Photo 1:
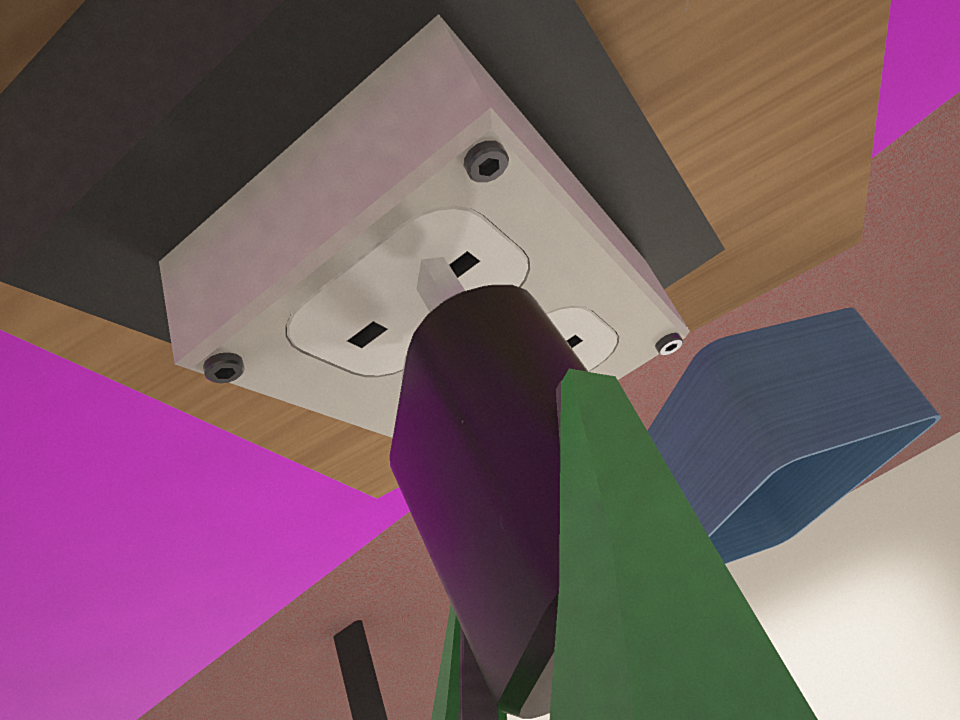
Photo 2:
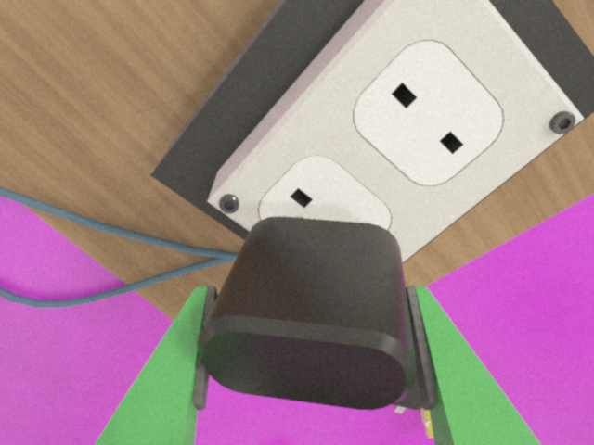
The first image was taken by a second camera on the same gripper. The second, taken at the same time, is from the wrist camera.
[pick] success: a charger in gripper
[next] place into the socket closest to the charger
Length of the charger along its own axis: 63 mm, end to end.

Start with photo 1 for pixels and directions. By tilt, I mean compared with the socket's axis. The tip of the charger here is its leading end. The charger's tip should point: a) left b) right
b
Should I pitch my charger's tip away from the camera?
No.
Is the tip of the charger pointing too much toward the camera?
No
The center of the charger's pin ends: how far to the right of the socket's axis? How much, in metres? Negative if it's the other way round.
0.0001
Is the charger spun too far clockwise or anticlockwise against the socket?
anticlockwise
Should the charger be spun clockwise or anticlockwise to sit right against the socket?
clockwise
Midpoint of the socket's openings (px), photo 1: [412, 301]
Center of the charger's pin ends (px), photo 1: [419, 320]
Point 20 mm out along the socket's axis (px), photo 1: [446, 391]
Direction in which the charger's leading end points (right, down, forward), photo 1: [-0.42, -0.68, 0.60]
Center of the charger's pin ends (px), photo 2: [326, 222]
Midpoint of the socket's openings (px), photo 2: [325, 216]
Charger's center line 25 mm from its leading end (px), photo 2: [319, 265]
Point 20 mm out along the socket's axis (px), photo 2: [330, 250]
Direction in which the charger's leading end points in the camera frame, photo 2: [0.16, -0.46, 0.87]
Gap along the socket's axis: 0.0043 m
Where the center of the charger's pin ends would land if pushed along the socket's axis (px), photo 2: [325, 216]
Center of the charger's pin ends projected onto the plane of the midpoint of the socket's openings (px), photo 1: [412, 302]
